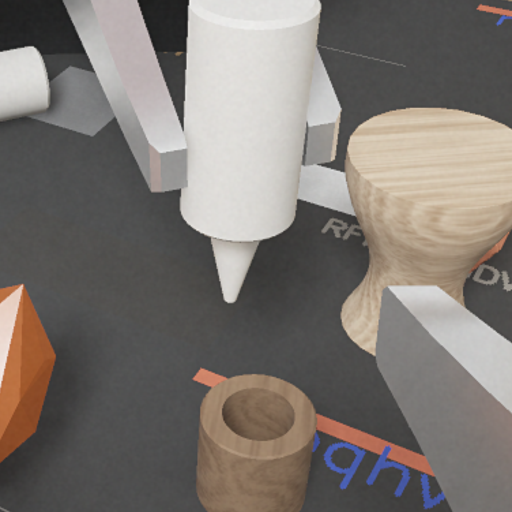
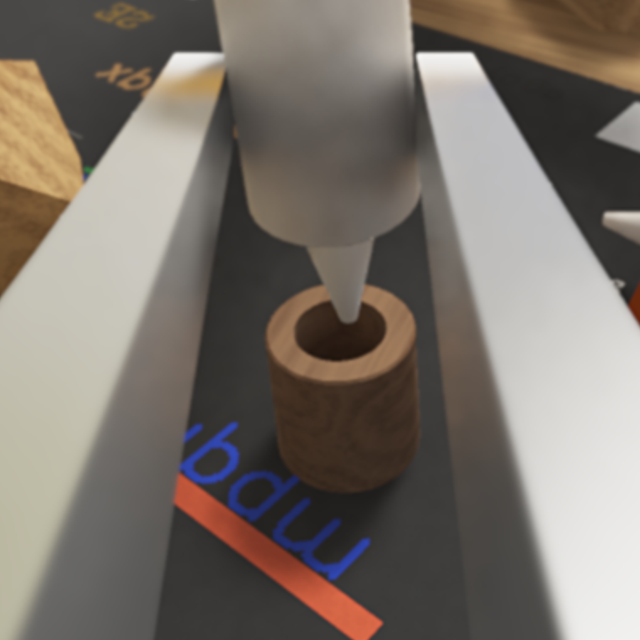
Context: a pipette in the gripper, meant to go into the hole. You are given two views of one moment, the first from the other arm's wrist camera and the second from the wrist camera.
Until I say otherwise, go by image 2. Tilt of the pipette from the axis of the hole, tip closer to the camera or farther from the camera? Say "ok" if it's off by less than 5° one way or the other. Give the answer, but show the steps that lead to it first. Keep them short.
If it were straight, the pipette would be seen about 50° from end-on
It's seen about 47° from end-on
Its rear end leans 50 - 47 = 3° closer to the camera, so its tip points farther from the camera
Answer: ok
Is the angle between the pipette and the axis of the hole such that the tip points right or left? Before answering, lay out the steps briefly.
Tip at [348, 316]
30 mm back along its center line: [326, 128]
If it were straight, that would be at [333, 121]
The difference has a component of 6.8 px left
At about 8.45 px/mm, that's 6.8 / 8.45 = 0.8 mm
Its rear end leans asin(0.8 / 30) = 2° that way, so its tip points right
Answer: Right
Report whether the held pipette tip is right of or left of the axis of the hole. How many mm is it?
Right, 1.3 mm
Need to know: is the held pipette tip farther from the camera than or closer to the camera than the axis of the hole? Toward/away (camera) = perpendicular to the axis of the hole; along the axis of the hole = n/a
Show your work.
Image 2: tip at [348, 316], hole at [340, 329]
Image 1: tip at [230, 298], hole at [258, 413]
Let g be the gap along the axis, d the offset away from image 2's camera, and s the offset to the right in image 2
s ≈ 1.3 mm
In image 2 it looks 1.5 mm out along the axis: 0.75 g + 0.66 d = 1.5
In image 1 it looks 21.8 mm out along the axis: 0.69 g - 0.66 d - 0.29 s = 21.8
Solving: g = 16.4 mm, d = -16.4 mm
Answer: Closer
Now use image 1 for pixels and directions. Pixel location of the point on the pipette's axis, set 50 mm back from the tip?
[249, 61]
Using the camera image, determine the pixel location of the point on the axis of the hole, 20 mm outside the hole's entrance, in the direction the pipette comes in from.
[266, 338]
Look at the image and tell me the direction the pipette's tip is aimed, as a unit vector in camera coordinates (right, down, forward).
[0.02, 0.79, 0.62]
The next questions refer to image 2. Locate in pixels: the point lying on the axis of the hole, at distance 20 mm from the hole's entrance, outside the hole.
[331, 221]
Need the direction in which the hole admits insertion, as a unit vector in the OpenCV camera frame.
[0.06, 0.87, 0.48]
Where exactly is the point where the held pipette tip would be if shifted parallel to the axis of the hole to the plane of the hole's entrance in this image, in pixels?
[355, 407]
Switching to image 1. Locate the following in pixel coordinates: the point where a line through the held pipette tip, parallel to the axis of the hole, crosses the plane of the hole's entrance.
[225, 358]
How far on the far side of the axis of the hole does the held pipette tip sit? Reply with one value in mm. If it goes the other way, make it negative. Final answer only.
+14.7
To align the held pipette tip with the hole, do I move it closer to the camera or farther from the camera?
Closer
